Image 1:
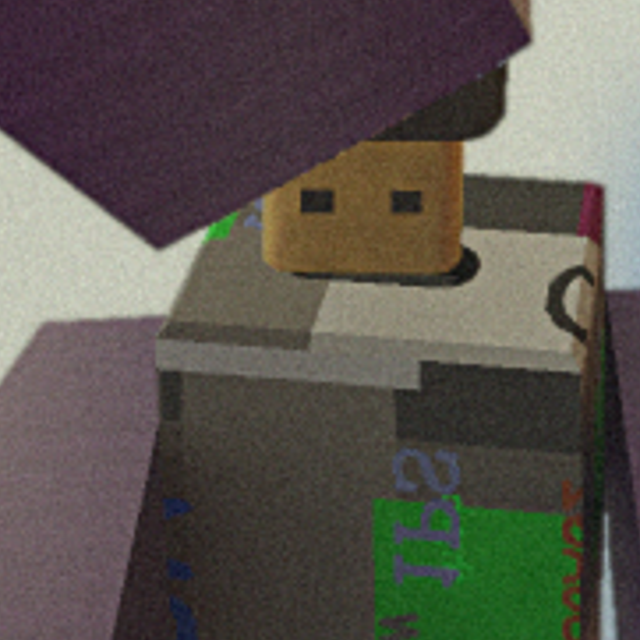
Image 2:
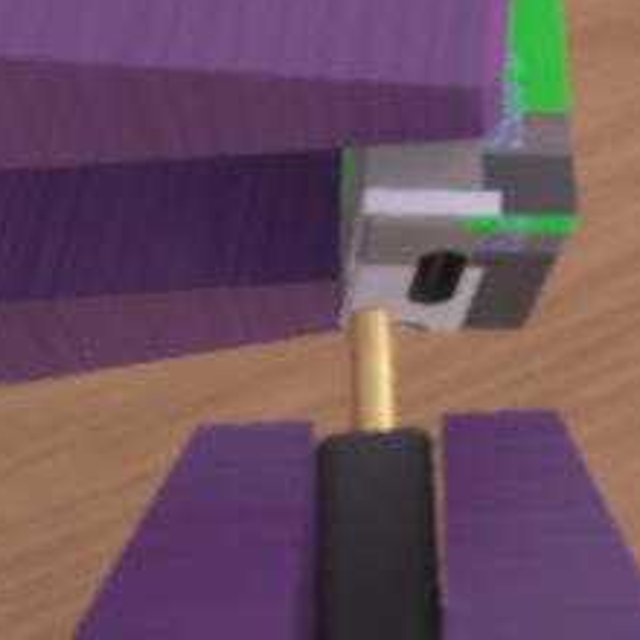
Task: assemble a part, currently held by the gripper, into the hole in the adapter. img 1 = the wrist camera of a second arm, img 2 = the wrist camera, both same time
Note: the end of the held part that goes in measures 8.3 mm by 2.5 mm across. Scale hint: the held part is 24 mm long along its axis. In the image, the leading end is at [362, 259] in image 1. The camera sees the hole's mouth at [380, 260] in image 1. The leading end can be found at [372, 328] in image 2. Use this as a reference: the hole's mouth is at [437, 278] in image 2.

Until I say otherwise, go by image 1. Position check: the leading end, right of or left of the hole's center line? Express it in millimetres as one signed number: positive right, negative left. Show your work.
Leading end at [362, 259], hole at [380, 260]
Gap along the axis ≈ 3.0 mm
Pushed straight in, it lands at [363, 322]
Its miss has a component of 18.1 px left
Scale that way ≈ 23.24 px/mm
Offset = 18.1 / 23.24 = 0.8 mm
So: -0.8
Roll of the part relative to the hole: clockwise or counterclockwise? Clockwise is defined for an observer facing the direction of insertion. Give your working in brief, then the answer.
Across its leading end, its midline runs from [264, 258] to [460, 259]
Matched to the hole, that would run from [267, 249] to [458, 268]
So it's rolled about 8° counterclockwise
So: Counterclockwise
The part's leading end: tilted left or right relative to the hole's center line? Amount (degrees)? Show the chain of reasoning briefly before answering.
Leading end at [362, 259]
10 mm back along its center line: [367, 33]
If it were straight, that would be at [358, 39]
The difference has a component of 9.0 px right
At about 24.51 px/mm, that's 9.0 / 24.51 = 0.4 mm
Its rear end leans asin(0.4 / 10) = 2° that way, so its leading end points left
So: 2° left
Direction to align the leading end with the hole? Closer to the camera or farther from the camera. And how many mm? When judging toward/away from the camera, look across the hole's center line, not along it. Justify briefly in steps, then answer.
Image 1: leading end at [362, 259], hole at [380, 260]
Image 2: leading end at [372, 328], hole at [437, 278]
Let g be the gap along the axis, d the offset away from image 1's camera, and s the offset to the right in image 1
s ≈ -0.8 mm
In image 1 it looks 0.1 mm out along the axis: 0.82 g + 0.58 d = 0.1
In image 2 it looks -4.1 mm across the axis (right is positive): 1.0 d + 0.08 s = -4.1
Solving: g = 3.0 mm, d = -4.0 mm
So: 4.0 mm farther
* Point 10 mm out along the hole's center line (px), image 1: [377, 53]
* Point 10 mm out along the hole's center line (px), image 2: [440, 454]
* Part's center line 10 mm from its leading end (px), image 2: [378, 514]
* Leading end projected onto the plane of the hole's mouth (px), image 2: [372, 278]
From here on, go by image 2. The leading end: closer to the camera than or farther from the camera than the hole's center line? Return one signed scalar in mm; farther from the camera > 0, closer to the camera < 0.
-0.4
